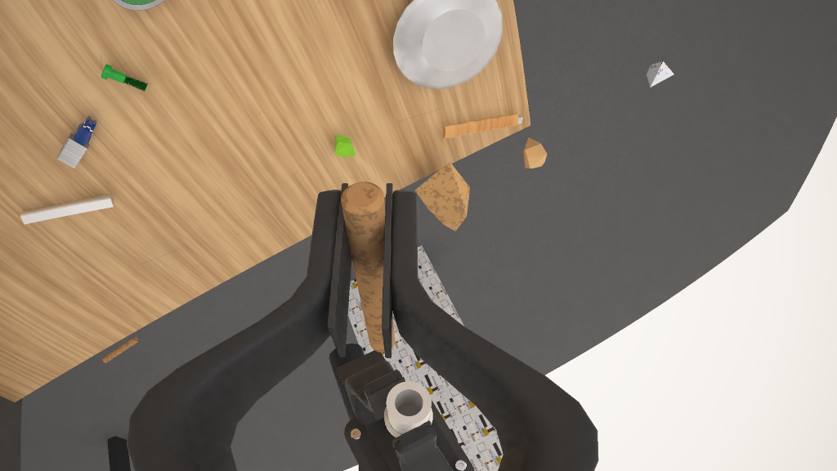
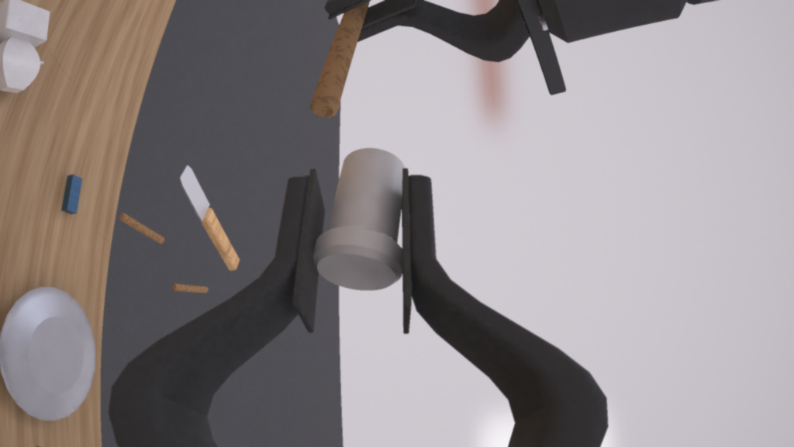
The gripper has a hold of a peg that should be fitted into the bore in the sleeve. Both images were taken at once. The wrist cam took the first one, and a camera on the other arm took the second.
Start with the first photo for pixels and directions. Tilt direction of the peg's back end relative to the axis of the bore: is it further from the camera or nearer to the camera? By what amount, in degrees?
Further, 0.5 deg

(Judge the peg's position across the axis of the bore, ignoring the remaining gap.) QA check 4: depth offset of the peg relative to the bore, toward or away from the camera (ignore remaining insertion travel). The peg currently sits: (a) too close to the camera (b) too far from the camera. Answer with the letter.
b

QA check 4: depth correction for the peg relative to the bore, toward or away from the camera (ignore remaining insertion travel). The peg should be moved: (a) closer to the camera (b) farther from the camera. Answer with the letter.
a

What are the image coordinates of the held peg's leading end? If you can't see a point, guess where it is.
[382, 341]

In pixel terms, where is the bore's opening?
[408, 402]

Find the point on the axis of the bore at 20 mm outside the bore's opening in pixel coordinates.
[409, 384]

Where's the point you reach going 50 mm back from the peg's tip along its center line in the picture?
[367, 234]

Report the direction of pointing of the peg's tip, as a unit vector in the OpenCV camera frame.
[-0.02, 0.57, 0.82]

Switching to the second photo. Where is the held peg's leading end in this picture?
[323, 110]

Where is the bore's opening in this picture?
[374, 169]

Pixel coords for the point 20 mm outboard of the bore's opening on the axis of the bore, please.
[385, 106]

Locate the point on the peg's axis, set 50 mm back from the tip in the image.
[356, 9]

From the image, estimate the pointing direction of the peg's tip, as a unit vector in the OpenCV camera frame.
[-0.09, 0.83, -0.55]

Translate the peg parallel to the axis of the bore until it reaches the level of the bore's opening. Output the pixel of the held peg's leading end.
[305, 164]

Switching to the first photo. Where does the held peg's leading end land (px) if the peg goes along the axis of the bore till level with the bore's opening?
[384, 362]

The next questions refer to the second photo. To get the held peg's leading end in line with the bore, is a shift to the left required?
No

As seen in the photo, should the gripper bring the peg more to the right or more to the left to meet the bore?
It should bring it more to the right.

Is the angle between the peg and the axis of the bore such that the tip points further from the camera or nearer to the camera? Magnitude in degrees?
Further, 0.1 deg
